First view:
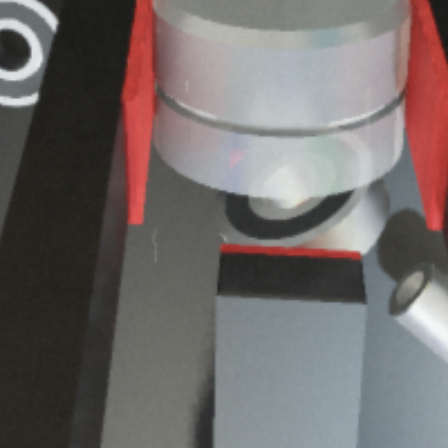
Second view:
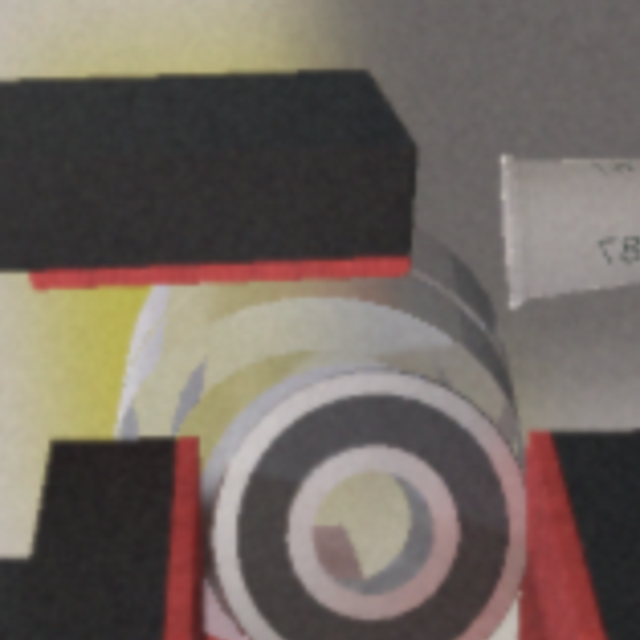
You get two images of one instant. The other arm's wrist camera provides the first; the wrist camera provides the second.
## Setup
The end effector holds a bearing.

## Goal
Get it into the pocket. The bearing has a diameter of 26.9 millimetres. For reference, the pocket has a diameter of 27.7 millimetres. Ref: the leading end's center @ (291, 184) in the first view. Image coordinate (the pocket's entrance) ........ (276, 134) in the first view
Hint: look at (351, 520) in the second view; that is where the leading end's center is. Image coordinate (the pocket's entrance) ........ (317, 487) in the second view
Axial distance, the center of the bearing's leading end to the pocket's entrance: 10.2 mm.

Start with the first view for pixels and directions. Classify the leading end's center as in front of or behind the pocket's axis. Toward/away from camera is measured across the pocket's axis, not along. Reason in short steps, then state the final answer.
The first view: leading end at (291, 184), pocket at (276, 134)
The second view: leading end at (351, 520), pocket at (317, 487)
Let g be the gap along the axis, d the offset away from the first view's camera, and s the offset to the right in the first view
s ≈ 2.5 mm
In the first view it looks 7.7 mm out along the axis: 0.89 g - 0.46 d = 7.7
In the second view it looks 2.8 mm across the axis (right is positive): 1.0 d - 0.01 s = 2.8
Solving: g = 10.1 mm, d = 2.8 mm
So: behind

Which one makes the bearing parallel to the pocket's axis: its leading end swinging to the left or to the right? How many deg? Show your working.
Leading end at (291, 184)
10 mm back along its center line: (313, 228)
If it were straight, that would be at (289, 239)
The difference has a component of 24.0 px to the right
At about 6.22 px/mm, that's 24.0 / 6.22 = 3.9 mm
Its back end leans asin(3.9 / 10) = 23° that way, so its leading end points to the left
So: right, 23 degrees

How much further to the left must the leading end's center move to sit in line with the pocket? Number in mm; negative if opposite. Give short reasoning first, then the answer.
Leading end at (291, 184), pocket at (276, 134)
Gap along the axis ≈ 10.2 mm
Pushed straight in, it lands at (293, 127)
Its miss has a component of 16.2 px to the right
Scale that way ≈ 6.51 px/mm
Offset = 16.2 / 6.51 = 2.5 mm
So: 2.5

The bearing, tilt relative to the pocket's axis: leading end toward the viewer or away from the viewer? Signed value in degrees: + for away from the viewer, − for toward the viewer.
-13
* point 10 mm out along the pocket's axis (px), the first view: (275, 192)
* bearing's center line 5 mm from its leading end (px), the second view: (364, 528)
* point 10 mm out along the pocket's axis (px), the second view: (318, 545)
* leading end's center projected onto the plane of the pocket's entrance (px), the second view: (349, 463)
